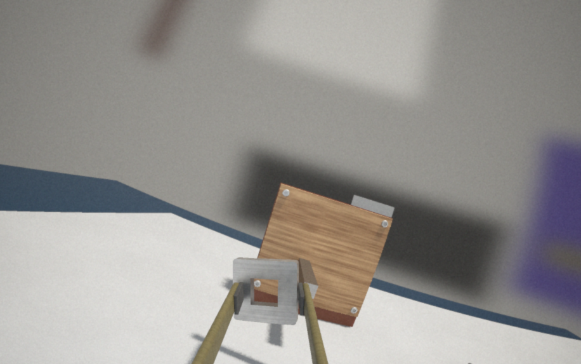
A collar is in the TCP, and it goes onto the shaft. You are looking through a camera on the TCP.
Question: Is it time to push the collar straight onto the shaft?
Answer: No. Tilt the collar's rear end 10.7 degrees right and 4.5 degrees away from the camera, pivoting on its leading end. Turn it 17.5 degrees clockwise, as seen from its rear end. Shift the collar 22 mm right and 8 mm away from the camera. Then push it straight on.

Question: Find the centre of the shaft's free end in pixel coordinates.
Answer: (309, 290)

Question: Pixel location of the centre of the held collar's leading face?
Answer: (267, 289)

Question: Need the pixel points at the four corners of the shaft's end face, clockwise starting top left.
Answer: (304, 282), (318, 285), (313, 298), (299, 295)

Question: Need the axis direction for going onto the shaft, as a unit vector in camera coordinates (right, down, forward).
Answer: [0.00, 0.00, 1.00]

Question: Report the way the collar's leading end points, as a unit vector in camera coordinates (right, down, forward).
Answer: [0.19, 0.07, 0.98]

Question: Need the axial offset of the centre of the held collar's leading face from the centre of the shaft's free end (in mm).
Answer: 19 mm

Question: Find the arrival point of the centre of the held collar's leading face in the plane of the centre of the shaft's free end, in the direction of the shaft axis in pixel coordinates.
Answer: (268, 278)
